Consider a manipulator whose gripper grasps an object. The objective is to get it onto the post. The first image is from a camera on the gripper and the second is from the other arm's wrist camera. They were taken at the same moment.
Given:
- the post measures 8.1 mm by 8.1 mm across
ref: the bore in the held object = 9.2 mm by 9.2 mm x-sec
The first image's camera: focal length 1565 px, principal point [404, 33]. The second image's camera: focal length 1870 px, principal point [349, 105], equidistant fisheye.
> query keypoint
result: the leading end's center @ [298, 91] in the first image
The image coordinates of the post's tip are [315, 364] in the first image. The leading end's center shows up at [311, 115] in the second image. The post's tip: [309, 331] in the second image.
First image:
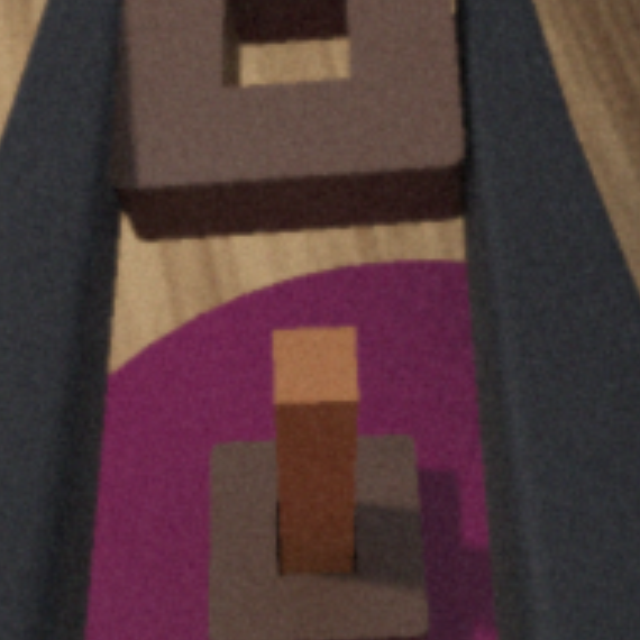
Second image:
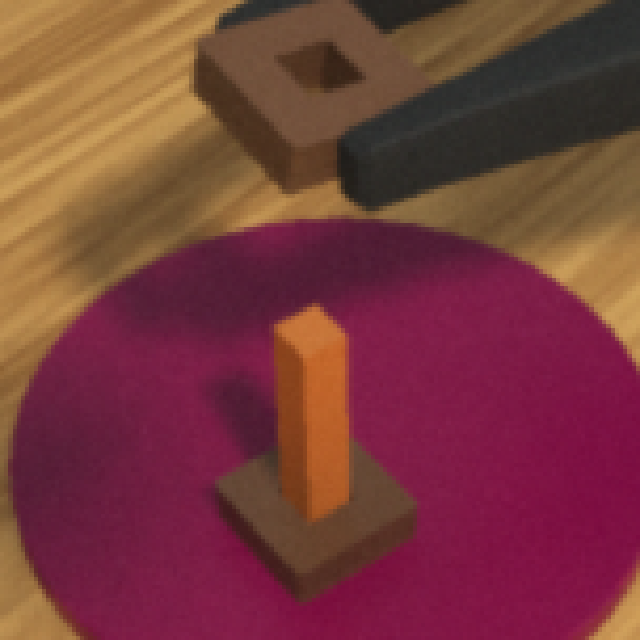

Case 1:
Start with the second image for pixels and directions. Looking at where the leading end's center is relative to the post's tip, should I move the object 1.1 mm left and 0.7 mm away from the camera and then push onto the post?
No. Swing the object's top 9.4 degrees left, pivoting on its leading end. Then make that move, and guide it straight on.
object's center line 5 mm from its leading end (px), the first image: [291, 55]
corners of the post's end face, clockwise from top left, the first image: [273, 330], [354, 327], [358, 399], [274, 403]
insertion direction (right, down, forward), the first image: [-0.04, 0.67, 0.75]
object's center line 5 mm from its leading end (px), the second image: [316, 87]
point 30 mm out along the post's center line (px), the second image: [305, 183]
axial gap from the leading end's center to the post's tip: 42.9 mm
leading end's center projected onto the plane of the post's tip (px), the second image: [317, 333]
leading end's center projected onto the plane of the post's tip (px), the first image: [303, 369]
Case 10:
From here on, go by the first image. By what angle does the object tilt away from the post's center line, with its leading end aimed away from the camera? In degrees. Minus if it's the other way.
+7.3
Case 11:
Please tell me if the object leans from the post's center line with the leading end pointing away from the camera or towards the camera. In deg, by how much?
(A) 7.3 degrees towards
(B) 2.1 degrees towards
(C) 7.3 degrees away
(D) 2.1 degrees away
C
